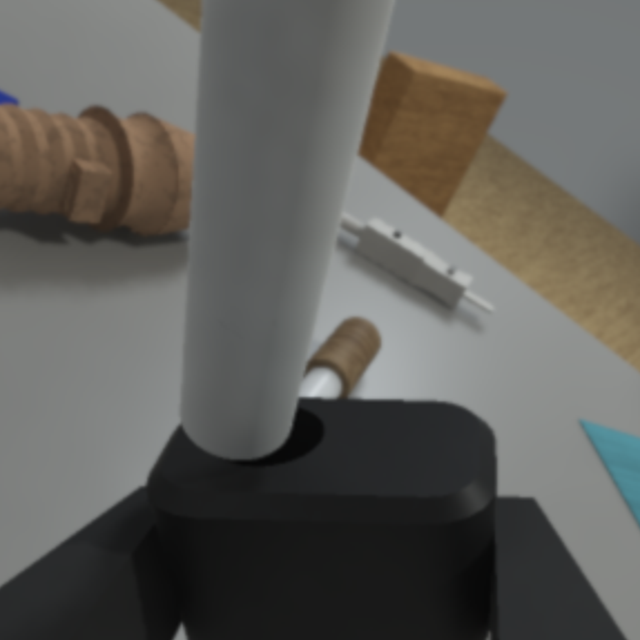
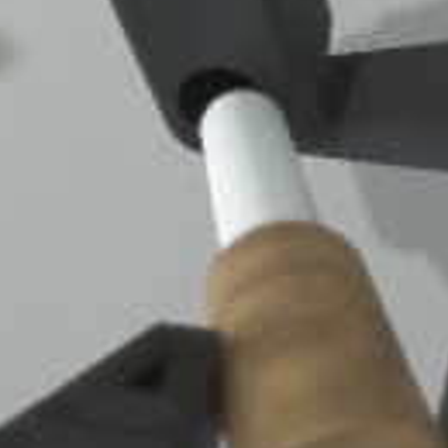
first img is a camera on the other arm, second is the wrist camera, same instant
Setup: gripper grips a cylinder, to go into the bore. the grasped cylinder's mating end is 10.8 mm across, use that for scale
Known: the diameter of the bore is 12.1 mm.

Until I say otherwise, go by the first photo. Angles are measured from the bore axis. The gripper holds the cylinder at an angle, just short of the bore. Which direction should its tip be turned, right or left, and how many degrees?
Right, 11 degrees

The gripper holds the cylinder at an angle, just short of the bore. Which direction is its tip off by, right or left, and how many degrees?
Left, 11 degrees

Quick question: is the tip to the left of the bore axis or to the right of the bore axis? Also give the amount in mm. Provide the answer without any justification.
2.9 mm left

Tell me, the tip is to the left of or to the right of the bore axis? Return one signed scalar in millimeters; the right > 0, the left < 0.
-2.9

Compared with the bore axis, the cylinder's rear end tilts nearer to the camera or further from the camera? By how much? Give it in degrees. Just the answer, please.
23° nearer

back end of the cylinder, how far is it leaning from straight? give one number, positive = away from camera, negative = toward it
-23°

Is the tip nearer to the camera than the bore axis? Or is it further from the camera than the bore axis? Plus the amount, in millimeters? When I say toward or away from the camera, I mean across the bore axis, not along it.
1.8 mm nearer

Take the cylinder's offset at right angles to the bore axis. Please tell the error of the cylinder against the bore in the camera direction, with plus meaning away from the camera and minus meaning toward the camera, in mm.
-1.8 mm

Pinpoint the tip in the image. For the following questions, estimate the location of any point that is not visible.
[236, 421]

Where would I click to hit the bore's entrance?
[267, 433]

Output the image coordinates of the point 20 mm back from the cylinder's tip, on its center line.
[257, 275]

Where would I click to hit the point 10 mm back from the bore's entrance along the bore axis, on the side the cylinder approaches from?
[254, 348]

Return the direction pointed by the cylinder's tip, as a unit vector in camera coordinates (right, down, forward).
[-0.31, 0.54, 0.78]

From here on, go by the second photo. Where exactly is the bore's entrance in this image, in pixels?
[221, 102]

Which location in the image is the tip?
[242, 127]

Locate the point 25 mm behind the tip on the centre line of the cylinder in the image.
[261, 196]

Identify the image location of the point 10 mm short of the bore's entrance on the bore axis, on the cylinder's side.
[211, 152]

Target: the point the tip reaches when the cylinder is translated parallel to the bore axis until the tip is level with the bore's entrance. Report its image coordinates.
[245, 112]

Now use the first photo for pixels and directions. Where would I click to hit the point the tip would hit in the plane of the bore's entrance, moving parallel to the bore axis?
[240, 446]

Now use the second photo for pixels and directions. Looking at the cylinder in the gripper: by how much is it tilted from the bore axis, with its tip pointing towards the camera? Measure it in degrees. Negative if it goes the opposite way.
-24

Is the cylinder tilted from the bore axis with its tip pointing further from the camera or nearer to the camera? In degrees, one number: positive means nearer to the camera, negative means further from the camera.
-24
